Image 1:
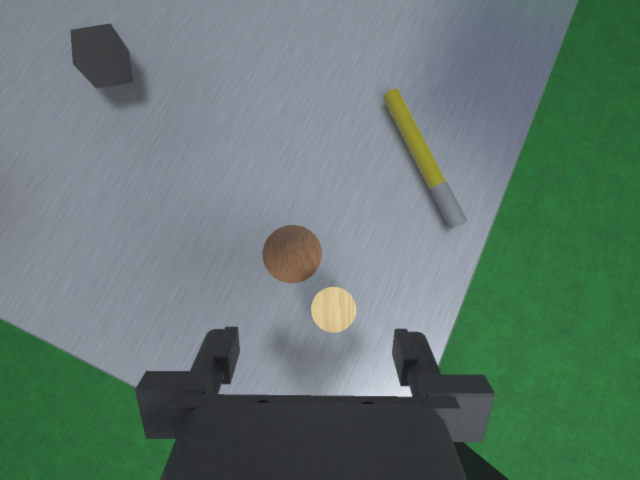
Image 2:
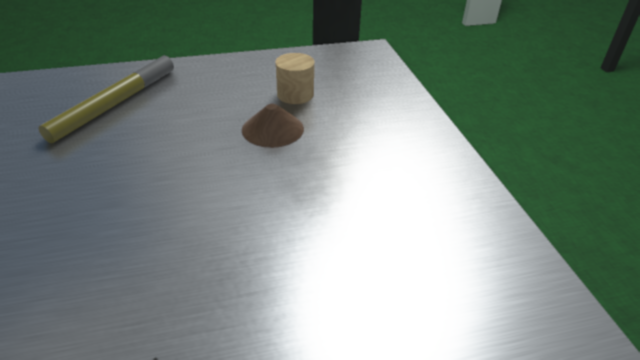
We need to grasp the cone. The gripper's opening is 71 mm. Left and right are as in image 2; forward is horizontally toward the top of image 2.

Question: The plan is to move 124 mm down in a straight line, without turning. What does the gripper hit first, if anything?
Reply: Nothing
